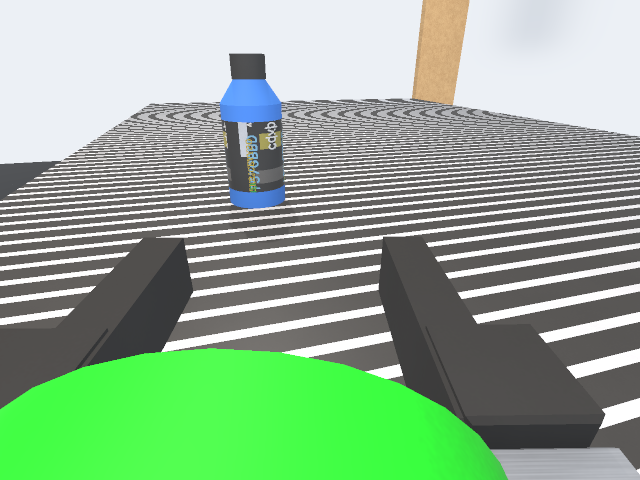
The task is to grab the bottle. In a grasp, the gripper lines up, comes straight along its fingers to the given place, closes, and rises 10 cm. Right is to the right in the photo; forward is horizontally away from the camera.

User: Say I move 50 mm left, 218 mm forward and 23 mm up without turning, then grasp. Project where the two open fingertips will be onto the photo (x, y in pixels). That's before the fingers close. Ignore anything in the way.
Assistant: (210, 115) and (287, 115)

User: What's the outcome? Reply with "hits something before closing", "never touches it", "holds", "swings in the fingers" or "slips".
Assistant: holds

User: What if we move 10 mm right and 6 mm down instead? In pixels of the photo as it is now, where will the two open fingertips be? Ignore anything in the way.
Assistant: (221, 278) and (407, 277)

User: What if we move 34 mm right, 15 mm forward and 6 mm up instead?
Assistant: (289, 229) and (464, 229)

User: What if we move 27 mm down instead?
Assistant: (200, 323) and (374, 322)

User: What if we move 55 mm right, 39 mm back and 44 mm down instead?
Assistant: (348, 451) and (562, 448)
